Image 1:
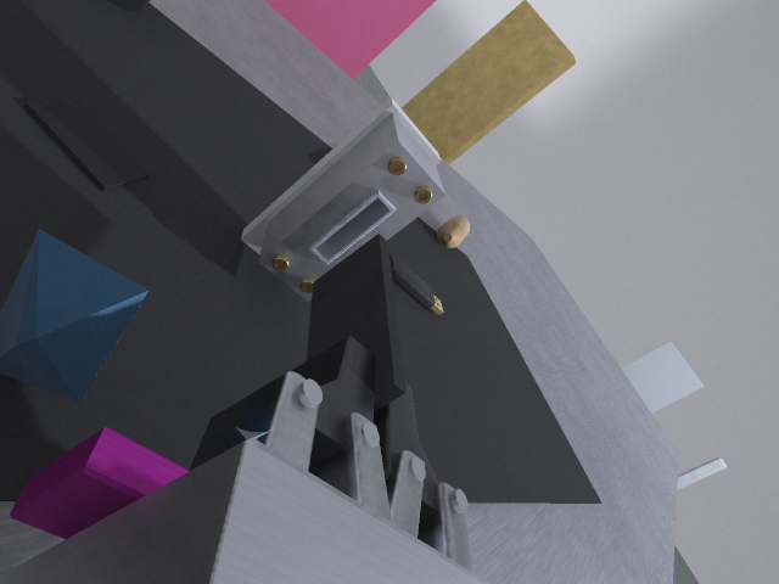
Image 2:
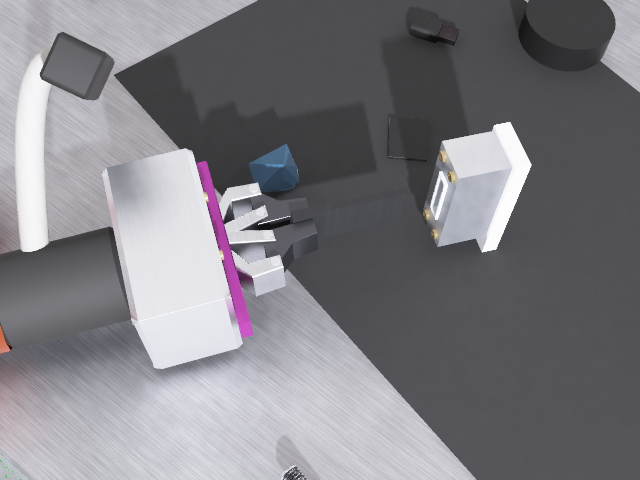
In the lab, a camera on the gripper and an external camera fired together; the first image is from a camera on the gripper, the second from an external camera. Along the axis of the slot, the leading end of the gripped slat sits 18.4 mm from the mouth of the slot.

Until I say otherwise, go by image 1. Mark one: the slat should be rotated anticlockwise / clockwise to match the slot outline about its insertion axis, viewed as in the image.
anticlockwise
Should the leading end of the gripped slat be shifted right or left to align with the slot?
Right
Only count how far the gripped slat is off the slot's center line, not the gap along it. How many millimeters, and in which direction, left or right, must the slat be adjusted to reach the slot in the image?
0.8 mm, right
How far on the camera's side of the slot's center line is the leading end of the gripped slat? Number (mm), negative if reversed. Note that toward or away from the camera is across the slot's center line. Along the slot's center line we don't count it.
-0.8
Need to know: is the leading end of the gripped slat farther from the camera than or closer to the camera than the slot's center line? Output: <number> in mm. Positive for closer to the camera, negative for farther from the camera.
-0.8
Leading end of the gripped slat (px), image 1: (349, 262)
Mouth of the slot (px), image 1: (351, 230)
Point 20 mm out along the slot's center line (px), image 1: (352, 262)
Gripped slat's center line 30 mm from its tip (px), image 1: (350, 323)
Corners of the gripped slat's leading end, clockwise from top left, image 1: (313, 281), (378, 232), (387, 241), (322, 289)
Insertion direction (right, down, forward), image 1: [-0.07, -0.59, 0.81]
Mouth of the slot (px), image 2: (436, 196)
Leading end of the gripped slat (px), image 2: (404, 204)
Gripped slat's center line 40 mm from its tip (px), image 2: (331, 219)
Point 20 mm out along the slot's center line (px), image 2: (401, 203)
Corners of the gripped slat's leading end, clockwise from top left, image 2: (406, 187), (409, 193), (401, 221), (399, 214)
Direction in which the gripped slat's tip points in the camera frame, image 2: [0.96, -0.21, 0.19]
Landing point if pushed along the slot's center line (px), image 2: (436, 197)
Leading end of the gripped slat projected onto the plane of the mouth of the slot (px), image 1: (349, 232)
